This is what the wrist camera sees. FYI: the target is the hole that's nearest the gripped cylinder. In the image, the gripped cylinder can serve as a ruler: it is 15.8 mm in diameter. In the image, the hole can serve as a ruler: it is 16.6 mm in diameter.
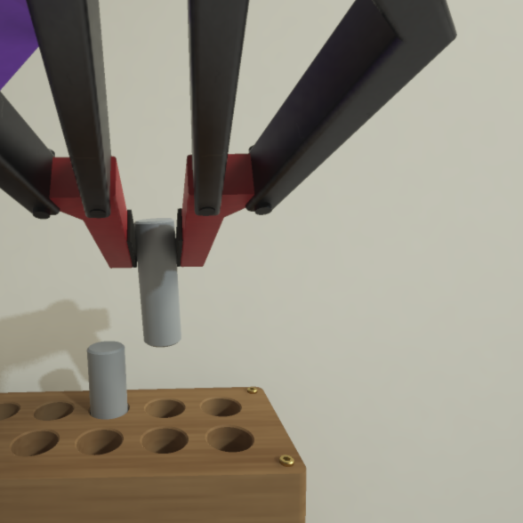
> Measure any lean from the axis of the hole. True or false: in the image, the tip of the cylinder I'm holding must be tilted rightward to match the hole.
False
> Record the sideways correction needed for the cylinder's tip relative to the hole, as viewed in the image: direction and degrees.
Left, 2.2°
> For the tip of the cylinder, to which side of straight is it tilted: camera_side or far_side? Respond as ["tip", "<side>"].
["tip", "far_side"]
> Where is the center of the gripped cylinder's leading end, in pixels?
(162, 340)
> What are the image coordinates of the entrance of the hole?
(164, 407)
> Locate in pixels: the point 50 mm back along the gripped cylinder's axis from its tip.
(154, 220)
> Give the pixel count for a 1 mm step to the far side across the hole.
1.1
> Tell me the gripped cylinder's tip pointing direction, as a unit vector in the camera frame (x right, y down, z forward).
[0.07, 0.98, 0.21]
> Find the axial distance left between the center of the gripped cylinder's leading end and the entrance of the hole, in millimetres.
29.7 mm
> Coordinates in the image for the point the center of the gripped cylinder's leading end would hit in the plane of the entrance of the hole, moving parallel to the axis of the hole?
(164, 407)
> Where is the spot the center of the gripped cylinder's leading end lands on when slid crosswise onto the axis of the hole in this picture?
(162, 340)
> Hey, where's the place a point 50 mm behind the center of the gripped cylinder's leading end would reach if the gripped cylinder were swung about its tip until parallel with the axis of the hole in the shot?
(158, 219)
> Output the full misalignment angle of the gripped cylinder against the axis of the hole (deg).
5.1°
